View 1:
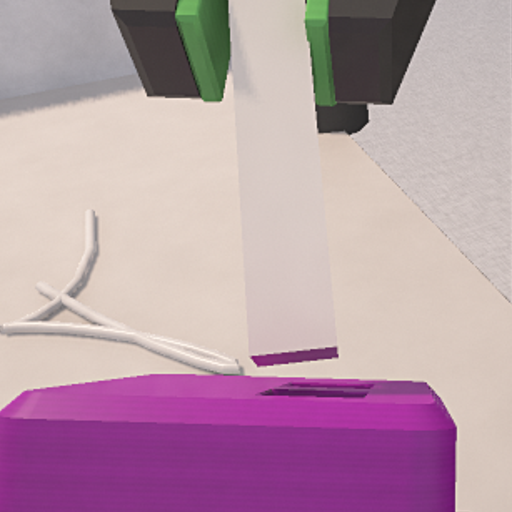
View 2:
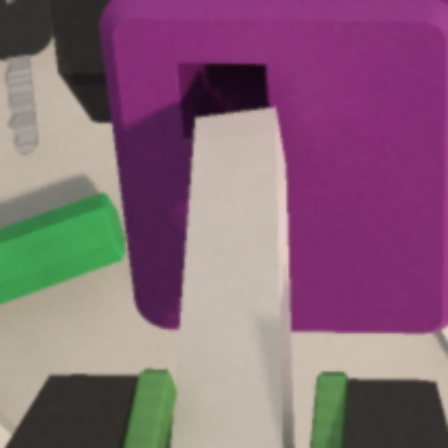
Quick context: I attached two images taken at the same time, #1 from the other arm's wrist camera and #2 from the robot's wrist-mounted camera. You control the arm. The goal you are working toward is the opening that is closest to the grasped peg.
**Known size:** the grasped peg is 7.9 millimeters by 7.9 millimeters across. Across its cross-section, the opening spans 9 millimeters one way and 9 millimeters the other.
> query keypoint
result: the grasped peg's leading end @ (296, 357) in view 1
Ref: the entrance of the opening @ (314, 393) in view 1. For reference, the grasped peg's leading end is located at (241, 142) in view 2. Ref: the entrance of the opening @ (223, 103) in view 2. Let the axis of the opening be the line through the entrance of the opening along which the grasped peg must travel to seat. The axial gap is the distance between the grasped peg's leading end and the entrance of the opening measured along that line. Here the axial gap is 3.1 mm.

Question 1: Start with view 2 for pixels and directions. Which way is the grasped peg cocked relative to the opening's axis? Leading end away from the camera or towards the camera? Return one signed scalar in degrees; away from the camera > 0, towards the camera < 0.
-5

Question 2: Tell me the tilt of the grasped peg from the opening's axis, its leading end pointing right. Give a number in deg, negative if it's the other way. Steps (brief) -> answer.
Leading end at (241, 142)
30 mm back along its center line: (236, 402)
If it were straight, that would be at (171, 366)
The difference has a component of 74.7 px right
At about 13.17 px/mm, that's 74.7 / 13.17 = 5.7 mm
Its back end leans asin(5.7 / 30) = 11° that way, so its leading end points left
So: -11

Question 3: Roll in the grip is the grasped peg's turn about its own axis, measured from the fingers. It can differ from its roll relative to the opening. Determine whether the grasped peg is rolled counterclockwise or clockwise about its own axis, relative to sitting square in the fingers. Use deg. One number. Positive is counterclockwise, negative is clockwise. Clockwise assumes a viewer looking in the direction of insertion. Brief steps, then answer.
Across its leading end, its midline runs from (202, 148) to (280, 137)
Square in the fingers, that would run from (201, 146) to (280, 139)
So it's rolled about 4° counterclockwise
So: +4

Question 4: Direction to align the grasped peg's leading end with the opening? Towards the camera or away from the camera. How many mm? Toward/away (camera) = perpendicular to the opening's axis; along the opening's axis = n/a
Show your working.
View 2: leading end at (241, 142), opening at (223, 103)
View 1: leading end at (296, 357), opening at (314, 393)
Let g be the gap along the axis, d the offset away from view 2's camera, and s the offset to the right in view 2
s ≈ 3.0 mm
In view 2 it looks 3.1 mm out along the axis: 0.55 g + 0.84 d - 0.02 s = 3.1
In view 1 it looks 3.3 mm out along the axis: 1.0 g + 0.06 d + 0.03 s = 3.3
Solving: g = 3.1 mm, d = 1.7 mm
So: 1.7 mm towards
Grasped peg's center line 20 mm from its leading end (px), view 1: (280, 159)
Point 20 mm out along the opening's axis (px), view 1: (326, 176)
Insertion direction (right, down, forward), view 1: [-0.03, 0.98, -0.19]
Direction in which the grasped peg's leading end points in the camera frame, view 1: [0.12, 0.94, -0.32]
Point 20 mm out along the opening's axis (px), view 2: (178, 226)
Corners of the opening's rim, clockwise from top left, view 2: (176, 64), (264, 65), (269, 140), (183, 139)
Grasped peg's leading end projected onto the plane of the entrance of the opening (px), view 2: (246, 126)
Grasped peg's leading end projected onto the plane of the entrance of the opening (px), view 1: (294, 390)

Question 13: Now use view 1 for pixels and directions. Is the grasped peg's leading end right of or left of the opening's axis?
Left

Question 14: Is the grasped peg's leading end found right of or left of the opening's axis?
Left
